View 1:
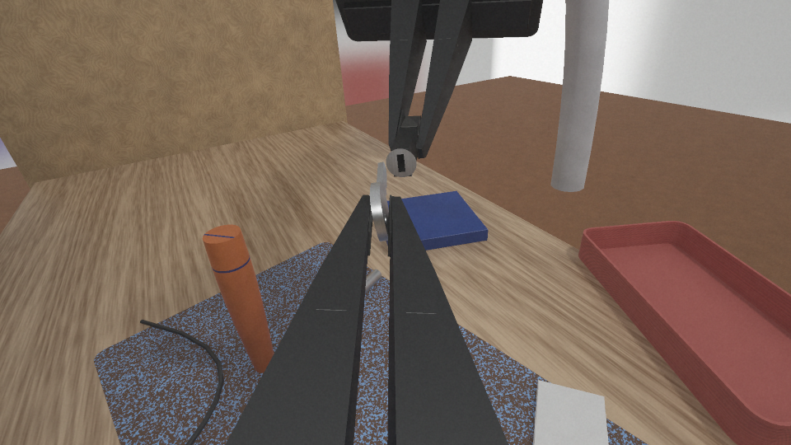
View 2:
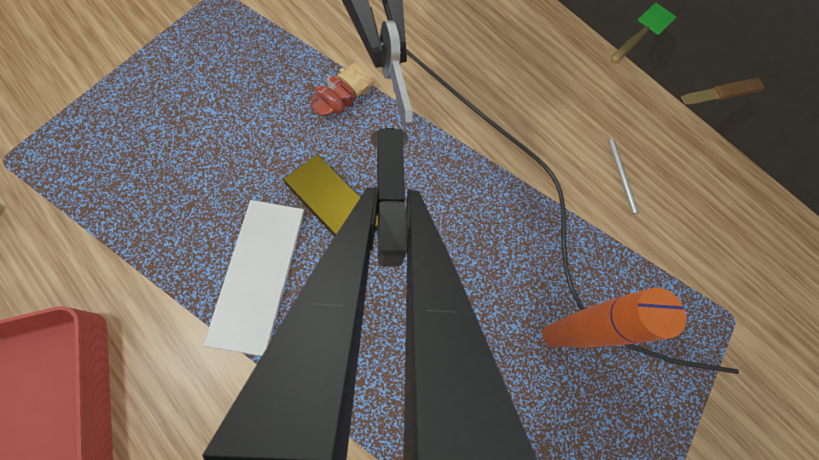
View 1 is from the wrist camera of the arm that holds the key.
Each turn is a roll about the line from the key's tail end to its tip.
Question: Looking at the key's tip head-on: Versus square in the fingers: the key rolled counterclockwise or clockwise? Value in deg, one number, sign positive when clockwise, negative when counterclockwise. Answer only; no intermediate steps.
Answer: 13.9
